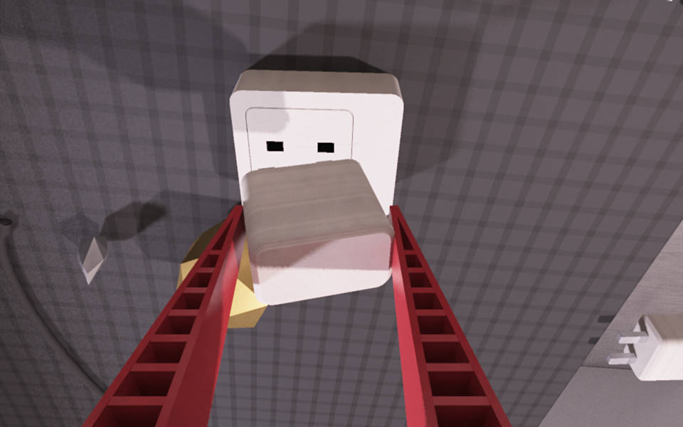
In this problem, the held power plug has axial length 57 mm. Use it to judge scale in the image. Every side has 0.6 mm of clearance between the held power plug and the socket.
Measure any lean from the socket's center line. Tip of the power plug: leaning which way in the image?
Left
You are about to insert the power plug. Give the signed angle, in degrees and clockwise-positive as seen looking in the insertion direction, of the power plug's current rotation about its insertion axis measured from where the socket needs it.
-1.6°
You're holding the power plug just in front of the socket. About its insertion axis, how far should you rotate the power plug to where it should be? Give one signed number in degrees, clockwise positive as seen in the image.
+1.6°
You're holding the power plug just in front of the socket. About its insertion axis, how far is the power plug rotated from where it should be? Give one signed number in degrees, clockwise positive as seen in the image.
-1.6°
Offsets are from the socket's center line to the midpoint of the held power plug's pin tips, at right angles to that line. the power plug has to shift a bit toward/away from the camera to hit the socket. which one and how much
away, 6 mm
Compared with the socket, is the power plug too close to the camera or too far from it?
Too close
